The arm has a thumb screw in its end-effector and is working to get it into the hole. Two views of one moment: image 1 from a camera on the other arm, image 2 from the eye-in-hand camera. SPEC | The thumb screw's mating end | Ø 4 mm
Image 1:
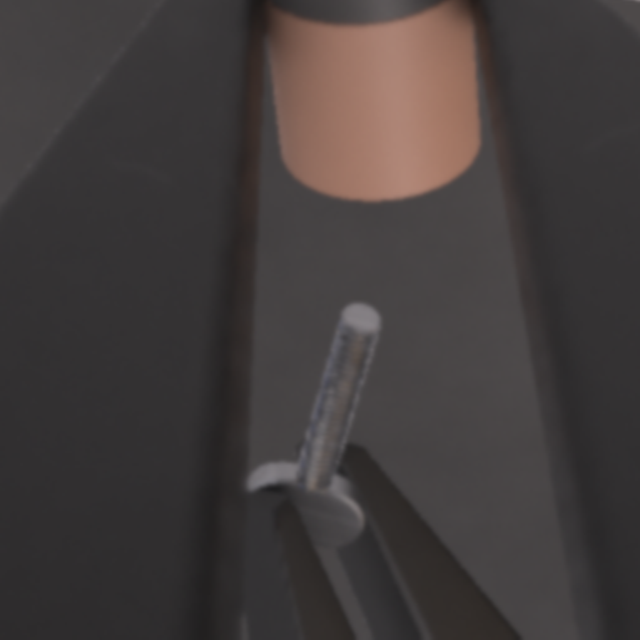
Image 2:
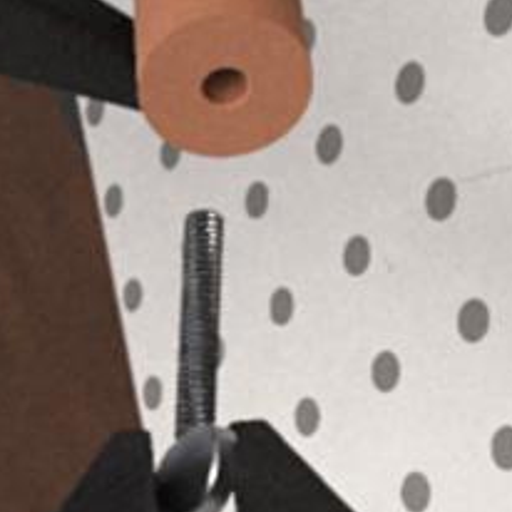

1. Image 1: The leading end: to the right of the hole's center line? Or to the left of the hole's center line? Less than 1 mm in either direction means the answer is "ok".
left
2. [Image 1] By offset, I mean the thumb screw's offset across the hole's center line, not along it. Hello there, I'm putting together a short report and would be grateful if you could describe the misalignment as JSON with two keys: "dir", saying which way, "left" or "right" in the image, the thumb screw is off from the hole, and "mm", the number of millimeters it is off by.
{"dir": "left", "mm": 3}
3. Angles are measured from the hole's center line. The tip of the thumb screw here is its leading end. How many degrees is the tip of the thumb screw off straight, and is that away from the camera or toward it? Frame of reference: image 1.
7°, toward the camera
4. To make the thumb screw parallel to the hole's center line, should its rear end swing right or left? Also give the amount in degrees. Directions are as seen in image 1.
right, 17 degrees
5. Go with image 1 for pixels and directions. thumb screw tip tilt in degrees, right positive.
17
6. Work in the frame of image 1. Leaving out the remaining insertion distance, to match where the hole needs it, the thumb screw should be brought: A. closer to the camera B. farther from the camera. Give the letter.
B
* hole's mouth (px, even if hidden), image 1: (380, 141)
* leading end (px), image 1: (362, 317)
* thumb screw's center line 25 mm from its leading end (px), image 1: (311, 486)
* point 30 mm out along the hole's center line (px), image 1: (403, 392)
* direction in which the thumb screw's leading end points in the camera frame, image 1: [0.17, -0.83, -0.53]
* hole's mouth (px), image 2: (225, 88)
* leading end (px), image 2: (204, 219)
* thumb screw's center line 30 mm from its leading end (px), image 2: (192, 497)
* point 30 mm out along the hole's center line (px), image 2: (245, 279)
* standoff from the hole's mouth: 19 mm
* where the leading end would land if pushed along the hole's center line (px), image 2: (194, 102)
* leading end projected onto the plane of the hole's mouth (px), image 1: (344, 153)
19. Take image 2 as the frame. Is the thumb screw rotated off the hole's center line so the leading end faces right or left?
right
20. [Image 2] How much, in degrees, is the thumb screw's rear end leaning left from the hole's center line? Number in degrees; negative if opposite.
6
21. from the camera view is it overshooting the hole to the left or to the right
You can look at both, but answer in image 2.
to the left
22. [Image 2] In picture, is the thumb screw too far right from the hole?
No
